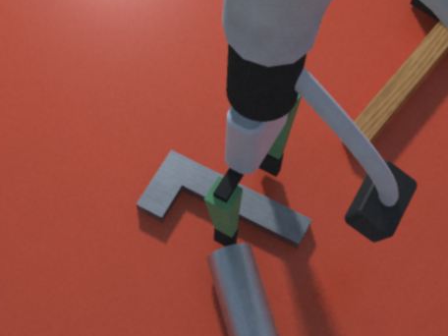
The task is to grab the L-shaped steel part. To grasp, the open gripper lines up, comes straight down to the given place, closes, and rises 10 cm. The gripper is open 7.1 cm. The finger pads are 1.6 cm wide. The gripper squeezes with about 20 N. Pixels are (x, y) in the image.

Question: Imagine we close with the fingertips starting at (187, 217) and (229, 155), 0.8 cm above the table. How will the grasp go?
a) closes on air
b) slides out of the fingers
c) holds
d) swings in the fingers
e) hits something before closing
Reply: c
